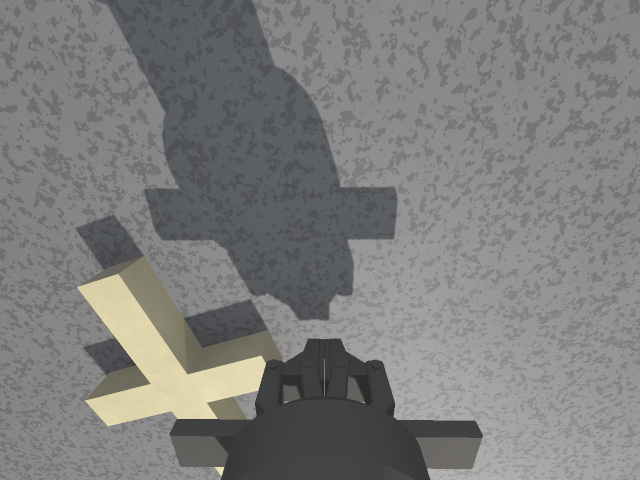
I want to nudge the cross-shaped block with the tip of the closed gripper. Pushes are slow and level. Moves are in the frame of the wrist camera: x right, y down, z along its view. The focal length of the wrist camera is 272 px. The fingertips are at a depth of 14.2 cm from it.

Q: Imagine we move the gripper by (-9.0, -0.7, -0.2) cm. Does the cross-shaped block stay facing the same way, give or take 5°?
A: No.

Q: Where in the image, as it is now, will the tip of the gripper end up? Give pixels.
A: (150, 339)

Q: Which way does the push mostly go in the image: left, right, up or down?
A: left
